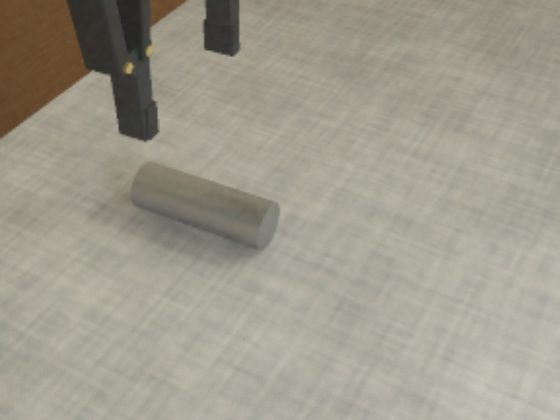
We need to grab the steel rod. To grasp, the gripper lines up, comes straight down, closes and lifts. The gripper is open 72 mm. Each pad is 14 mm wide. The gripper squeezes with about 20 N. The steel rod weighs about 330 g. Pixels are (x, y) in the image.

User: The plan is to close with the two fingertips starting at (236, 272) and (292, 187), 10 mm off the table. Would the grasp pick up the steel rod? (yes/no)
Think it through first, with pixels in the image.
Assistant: Way in: clear.
The fingers overlap it by 16 mm from their tips.
Width at the pads: 26 mm
Once gripped, the pads press on it head-on.
Weight: about 330 g
Center of mass: (204, 204), 36 mm horizontally from the middle of where it's gripped
The pads can hold that.
Answer: yes
